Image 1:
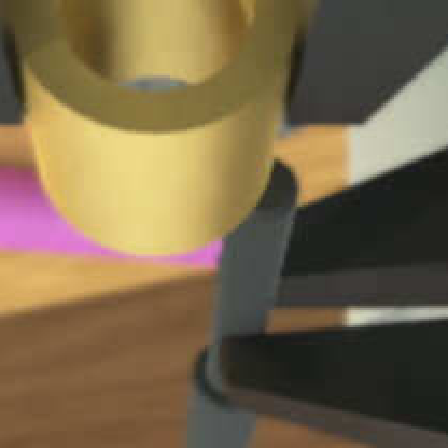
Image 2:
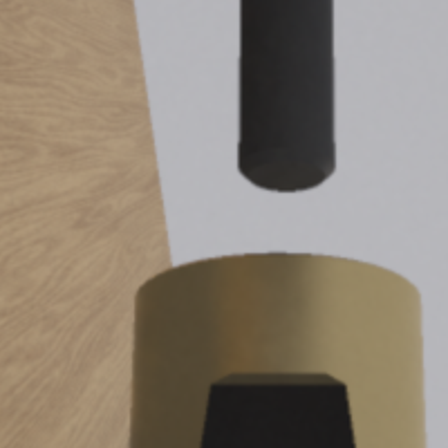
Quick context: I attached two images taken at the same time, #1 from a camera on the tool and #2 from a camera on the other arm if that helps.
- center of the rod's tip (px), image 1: (264, 184)
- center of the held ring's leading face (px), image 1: (154, 148)
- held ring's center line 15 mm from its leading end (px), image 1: (154, 49)
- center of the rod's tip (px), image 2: (286, 177)
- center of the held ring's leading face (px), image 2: (278, 299)
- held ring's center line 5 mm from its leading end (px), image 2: (278, 362)
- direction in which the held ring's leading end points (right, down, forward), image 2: [0.00, -0.95, 0.31]
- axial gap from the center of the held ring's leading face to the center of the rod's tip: 0.0056 m
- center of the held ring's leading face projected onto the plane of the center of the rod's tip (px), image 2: (278, 231)
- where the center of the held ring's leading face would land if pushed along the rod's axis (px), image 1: (154, 178)
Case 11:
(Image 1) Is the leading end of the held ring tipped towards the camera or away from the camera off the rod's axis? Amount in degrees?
0 degrees
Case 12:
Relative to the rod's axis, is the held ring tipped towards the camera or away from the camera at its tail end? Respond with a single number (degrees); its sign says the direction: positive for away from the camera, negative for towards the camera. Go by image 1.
0
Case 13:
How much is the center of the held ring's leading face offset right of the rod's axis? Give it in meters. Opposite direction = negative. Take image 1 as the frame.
-0.0107
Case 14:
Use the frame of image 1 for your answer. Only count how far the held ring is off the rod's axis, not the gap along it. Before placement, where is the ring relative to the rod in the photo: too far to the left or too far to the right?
It's too far to the left.
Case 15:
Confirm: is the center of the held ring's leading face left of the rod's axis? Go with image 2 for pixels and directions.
yes
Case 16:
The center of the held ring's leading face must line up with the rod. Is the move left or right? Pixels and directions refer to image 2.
right
